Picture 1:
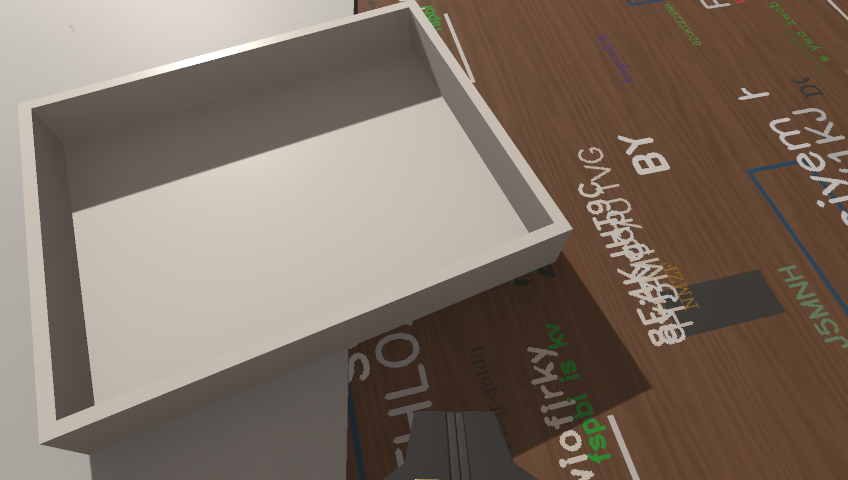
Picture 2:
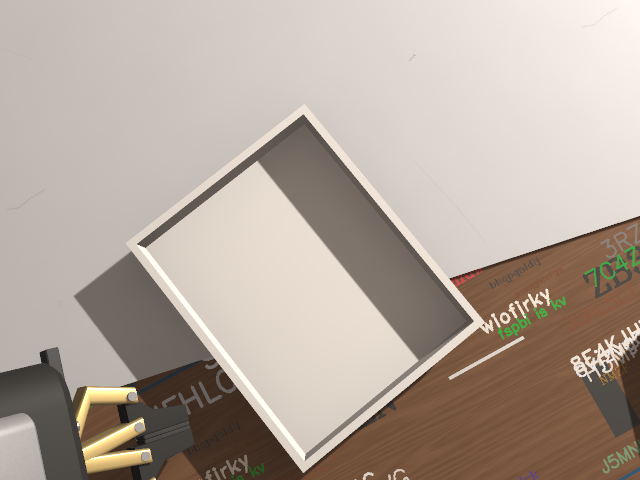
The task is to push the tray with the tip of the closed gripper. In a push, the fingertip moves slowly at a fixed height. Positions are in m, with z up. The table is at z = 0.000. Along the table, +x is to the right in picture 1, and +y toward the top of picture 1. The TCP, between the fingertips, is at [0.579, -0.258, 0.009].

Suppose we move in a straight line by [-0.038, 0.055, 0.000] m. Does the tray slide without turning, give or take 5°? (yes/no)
yes
